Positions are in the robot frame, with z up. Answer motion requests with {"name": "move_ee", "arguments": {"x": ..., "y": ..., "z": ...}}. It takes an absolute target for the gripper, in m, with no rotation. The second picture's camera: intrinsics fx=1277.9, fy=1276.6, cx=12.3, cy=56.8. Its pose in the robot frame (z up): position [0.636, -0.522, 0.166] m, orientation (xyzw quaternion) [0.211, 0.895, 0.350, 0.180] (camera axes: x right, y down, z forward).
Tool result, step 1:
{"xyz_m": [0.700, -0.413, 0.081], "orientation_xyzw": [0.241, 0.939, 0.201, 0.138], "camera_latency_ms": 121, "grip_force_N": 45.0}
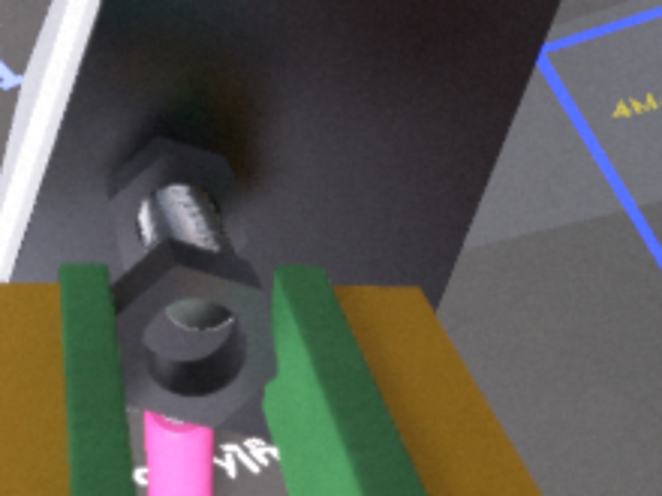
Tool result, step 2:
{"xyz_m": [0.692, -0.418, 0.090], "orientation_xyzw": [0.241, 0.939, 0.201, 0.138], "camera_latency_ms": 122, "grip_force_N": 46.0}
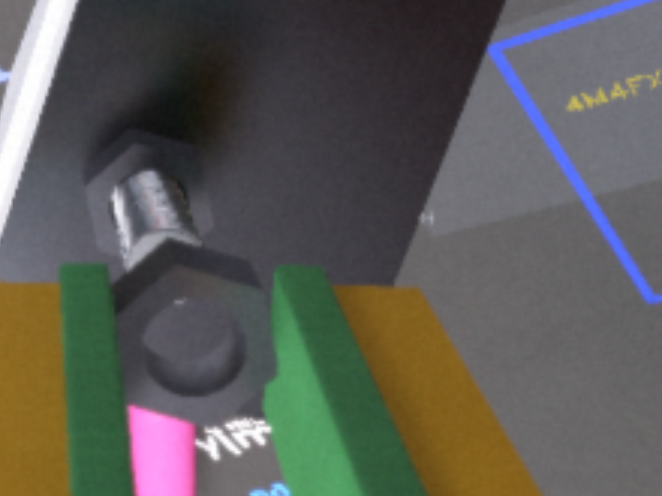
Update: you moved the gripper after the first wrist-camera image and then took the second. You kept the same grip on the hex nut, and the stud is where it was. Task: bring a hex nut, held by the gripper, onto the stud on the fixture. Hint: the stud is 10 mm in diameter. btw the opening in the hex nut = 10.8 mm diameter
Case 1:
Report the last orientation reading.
[0.241, 0.939, 0.201, 0.138]
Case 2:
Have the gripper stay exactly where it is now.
{"name": "move_ee", "arguments": {"x": 0.692, "y": -0.418, "z": 0.090}}
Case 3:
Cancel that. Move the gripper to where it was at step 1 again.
{"name": "move_ee", "arguments": {"x": 0.700, "y": -0.413, "z": 0.081}}
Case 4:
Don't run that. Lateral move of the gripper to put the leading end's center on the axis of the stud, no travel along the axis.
{"name": "move_ee", "arguments": {"x": 0.692, "y": -0.418, "z": 0.090}}
